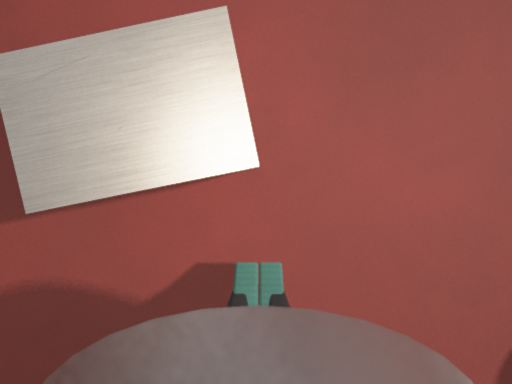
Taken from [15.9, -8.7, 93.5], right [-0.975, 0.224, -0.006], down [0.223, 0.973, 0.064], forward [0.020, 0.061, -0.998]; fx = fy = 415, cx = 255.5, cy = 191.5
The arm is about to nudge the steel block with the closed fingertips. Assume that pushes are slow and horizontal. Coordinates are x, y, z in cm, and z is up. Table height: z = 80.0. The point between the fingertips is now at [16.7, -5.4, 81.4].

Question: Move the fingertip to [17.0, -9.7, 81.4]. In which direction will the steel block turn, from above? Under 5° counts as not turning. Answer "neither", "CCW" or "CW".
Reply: CCW

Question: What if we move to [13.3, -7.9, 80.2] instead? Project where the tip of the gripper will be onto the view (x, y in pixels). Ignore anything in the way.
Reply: [344, 171]
